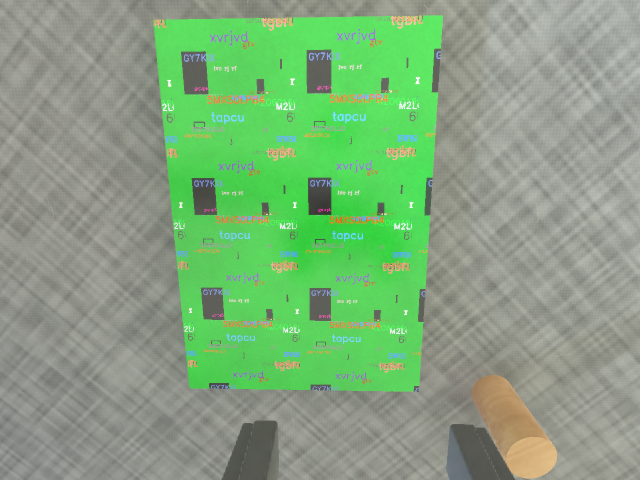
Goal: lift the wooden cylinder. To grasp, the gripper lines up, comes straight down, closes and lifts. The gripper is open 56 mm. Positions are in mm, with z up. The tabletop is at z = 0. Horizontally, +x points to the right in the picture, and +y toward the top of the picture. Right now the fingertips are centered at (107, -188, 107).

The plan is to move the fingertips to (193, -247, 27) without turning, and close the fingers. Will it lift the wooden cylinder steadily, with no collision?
Yes.

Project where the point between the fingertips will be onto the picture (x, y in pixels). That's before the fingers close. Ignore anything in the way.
(506, 431)
